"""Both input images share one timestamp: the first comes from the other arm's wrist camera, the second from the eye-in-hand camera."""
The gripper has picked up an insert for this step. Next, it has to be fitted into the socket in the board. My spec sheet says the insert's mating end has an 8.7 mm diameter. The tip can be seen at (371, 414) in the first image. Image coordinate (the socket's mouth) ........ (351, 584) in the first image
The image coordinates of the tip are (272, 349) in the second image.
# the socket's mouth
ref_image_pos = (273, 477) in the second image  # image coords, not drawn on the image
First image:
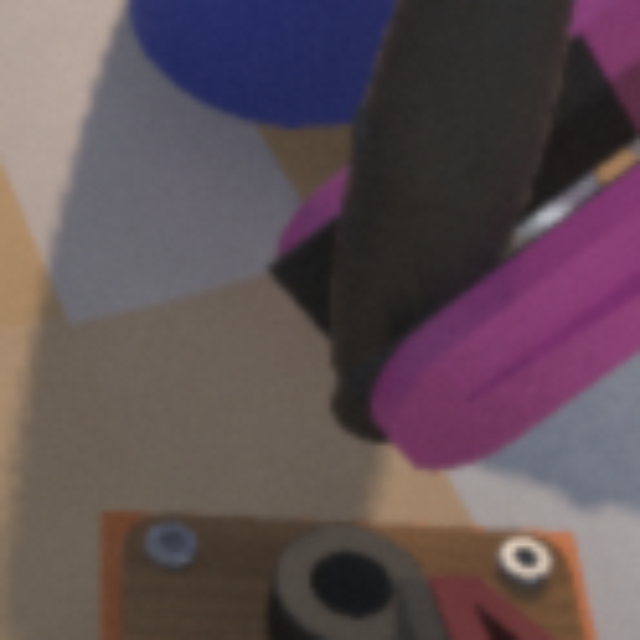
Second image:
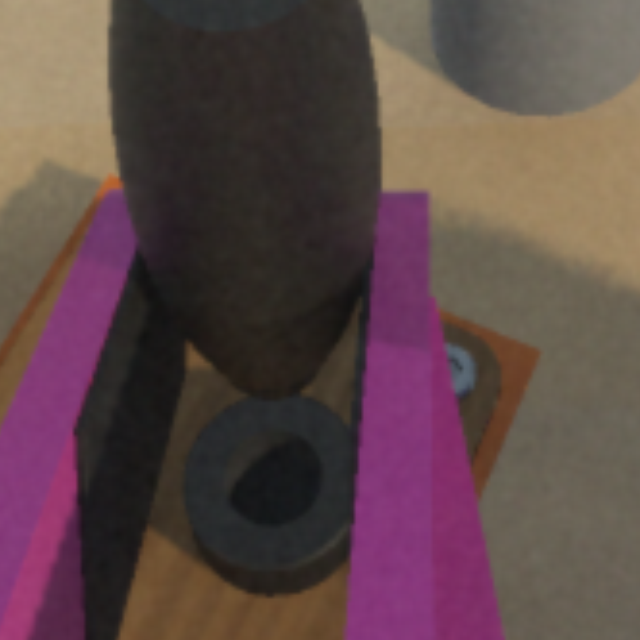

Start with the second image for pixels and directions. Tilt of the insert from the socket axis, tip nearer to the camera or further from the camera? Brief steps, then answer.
If it were straight, the insert would be seen about 24° from end-on
It's seen about 20° from end-on
Its tail end leans 24 - 20 = 4° nearer to the camera, so its tip points further from the camera
=> Further

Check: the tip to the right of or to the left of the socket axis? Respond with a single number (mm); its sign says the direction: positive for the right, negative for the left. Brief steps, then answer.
Tip at (272, 349), socket at (273, 477)
Gap along the axis ≈ 25.5 mm
Pushed straight in, it lands at (288, 465)
Its miss has a component of 17.1 px to the right
Scale that way ≈ 10.92 px/mm
Offset = 17.1 / 10.92 = 1.6 mm
=> 1.6
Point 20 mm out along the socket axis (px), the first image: (380, 457)
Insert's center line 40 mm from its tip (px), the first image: (461, 93)
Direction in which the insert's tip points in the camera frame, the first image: [-0.13, 0.81, 0.57]
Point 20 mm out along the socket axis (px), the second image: (259, 389)
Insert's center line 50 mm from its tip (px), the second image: (239, 48)
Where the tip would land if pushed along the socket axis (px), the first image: (336, 577)
